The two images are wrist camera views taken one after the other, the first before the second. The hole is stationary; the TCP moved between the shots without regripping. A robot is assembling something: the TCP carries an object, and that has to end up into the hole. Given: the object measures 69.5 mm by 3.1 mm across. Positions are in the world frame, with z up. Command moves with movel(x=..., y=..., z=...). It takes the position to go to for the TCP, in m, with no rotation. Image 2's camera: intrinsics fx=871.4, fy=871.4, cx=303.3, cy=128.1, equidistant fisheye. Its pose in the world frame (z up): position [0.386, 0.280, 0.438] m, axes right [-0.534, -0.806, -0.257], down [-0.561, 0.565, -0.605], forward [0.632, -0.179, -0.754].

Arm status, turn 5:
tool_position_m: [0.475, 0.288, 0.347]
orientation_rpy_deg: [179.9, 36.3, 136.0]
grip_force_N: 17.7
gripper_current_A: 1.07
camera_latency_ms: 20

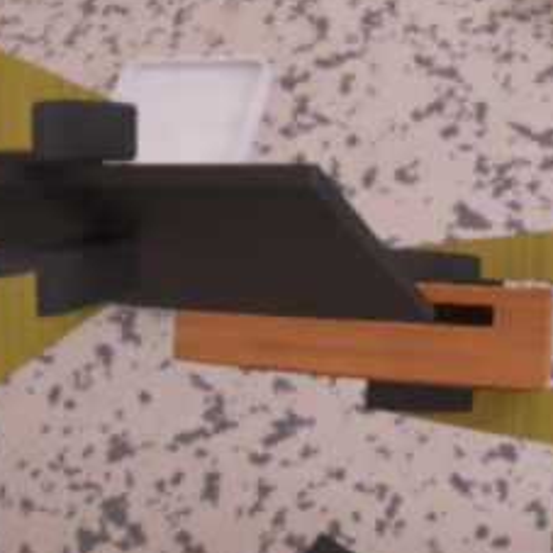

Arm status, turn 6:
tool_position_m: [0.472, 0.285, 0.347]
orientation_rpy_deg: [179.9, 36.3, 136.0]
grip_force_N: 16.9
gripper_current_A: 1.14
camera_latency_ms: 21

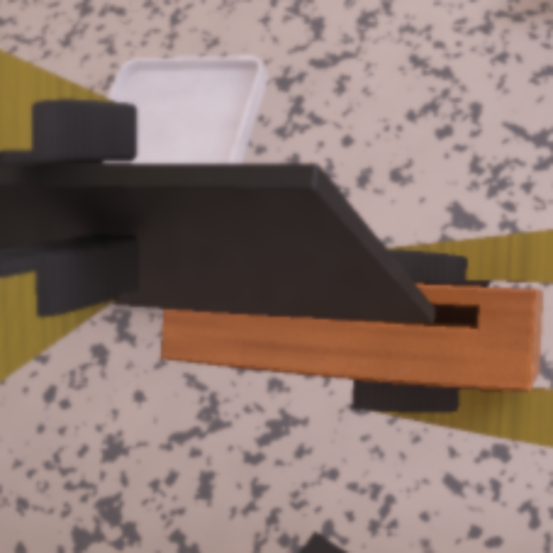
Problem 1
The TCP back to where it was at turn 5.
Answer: movel(x=0.475, y=0.288, z=0.347)

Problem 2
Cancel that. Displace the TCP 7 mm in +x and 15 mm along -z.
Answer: movel(x=0.479, y=0.285, z=0.332)

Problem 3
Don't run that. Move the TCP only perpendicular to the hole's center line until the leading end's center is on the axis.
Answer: movel(x=0.469, y=0.282, z=0.347)
